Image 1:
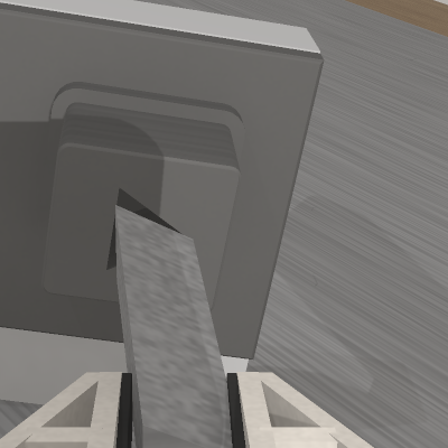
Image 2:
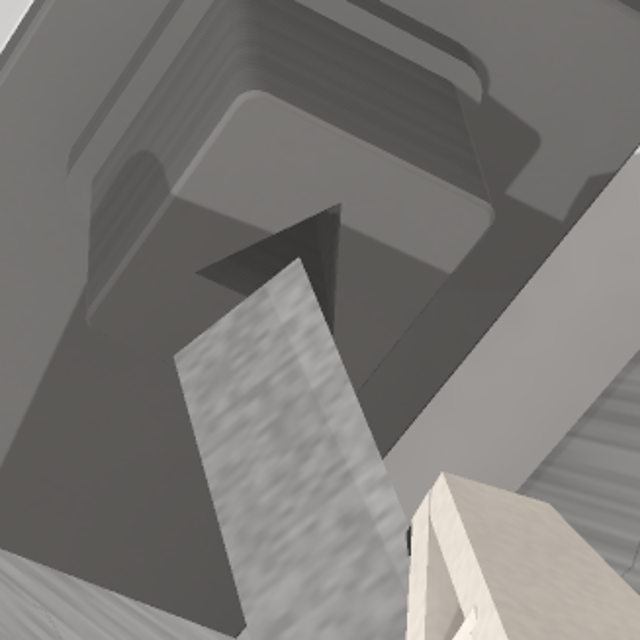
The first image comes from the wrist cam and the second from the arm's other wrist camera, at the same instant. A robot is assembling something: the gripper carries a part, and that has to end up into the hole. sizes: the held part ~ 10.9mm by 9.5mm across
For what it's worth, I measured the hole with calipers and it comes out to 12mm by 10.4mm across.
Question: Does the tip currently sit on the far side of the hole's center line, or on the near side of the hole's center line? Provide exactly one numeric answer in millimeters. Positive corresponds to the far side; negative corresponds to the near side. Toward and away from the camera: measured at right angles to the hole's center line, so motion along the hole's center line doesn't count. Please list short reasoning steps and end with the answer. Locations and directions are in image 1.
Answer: Image 1: tip at [141, 241], hole at [139, 233]
Image 2: tip at [264, 332], hole at [289, 271]
Let g be the gap along the axis, d the offset away from image 1's camera, and s the offset to the right in image 1
s ≈ 0.3 mm
In image 1 it looks 1.0 mm out along the axis: 0.42 g + 0.91 d = 1.0
In image 2 it looks 3.8 mm out along the axis: 0.61 g + 0.39 d - 0.69 s = 3.8
Solving: g = 8.3 mm, d = -2.7 mm
=> -2.7

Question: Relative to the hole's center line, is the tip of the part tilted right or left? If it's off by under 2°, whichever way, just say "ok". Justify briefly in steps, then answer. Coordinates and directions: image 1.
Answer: Tip at [141, 241]
30 mm back along its center line: [168, 408]
If it were straight, that would be at [142, 376]
The difference has a component of 26.3 px right
At about 10.37 px/mm, that's 26.3 / 10.37 = 2.5 mm
Its tail end leans asin(2.5 / 30) = 5° that way, so its tip points left
=> Left

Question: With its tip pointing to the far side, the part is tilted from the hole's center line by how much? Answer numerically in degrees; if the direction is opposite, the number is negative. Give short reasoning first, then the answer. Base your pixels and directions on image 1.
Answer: Tip at [141, 241]
30 mm back along its center line: [168, 408]
If it were straight, that would be at [142, 376]
The difference has a component of 34.3 px to the far side
At about 8.7 px/mm, that's 34.3 / 8.7 = 3.9 mm
Its tail end leans asin(3.9 / 30) = 7° that way, so its tip points to the near side
=> -7

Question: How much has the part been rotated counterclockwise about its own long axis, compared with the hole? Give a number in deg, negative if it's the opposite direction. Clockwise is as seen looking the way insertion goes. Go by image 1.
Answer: 9

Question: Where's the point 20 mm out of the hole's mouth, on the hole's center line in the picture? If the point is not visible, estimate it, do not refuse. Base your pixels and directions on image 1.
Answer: [138, 307]

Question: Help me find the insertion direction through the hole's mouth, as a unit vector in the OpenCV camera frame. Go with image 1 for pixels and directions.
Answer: [-0.02, -0.43, 0.90]

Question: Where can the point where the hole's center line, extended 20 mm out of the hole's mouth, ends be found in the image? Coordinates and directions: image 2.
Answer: [314, 470]

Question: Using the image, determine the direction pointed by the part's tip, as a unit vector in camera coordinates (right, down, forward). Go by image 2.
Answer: [-0.23, -0.41, 0.88]

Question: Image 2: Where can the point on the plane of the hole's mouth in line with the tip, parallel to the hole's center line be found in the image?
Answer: [256, 256]

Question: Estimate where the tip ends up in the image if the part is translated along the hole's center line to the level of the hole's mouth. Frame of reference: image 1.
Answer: [141, 214]

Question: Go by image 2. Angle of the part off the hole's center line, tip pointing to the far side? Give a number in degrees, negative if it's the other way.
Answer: 1
